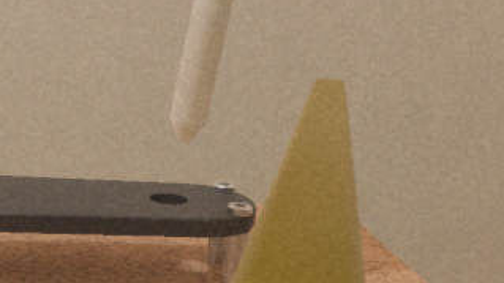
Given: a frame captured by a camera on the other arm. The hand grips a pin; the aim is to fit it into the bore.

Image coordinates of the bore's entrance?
(169, 198)
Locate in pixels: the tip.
(183, 141)
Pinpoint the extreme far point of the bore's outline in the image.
(169, 193)
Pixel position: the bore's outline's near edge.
(168, 204)
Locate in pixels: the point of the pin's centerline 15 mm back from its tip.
(199, 66)
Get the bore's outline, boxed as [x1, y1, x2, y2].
[149, 193, 188, 204]
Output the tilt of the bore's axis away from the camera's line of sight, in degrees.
74
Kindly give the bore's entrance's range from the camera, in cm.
17.4 cm
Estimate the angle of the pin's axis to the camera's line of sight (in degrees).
78
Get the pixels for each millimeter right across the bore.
4.5
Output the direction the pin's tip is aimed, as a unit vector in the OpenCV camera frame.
[-0.23, 0.95, 0.20]
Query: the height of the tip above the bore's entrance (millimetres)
16.9
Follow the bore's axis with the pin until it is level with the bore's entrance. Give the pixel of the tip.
(175, 223)
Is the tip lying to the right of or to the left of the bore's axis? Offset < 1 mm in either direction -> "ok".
right
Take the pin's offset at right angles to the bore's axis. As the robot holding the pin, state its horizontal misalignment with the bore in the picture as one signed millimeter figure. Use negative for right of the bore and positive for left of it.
-1.8 mm
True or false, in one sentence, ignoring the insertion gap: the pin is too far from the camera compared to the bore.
False, it is not too far from the camera.
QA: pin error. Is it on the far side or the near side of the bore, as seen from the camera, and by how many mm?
Near side, 17.2 mm
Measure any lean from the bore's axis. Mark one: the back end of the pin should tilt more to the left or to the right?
left
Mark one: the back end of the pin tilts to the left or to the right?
right
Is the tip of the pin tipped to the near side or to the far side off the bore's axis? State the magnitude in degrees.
1° to the far side
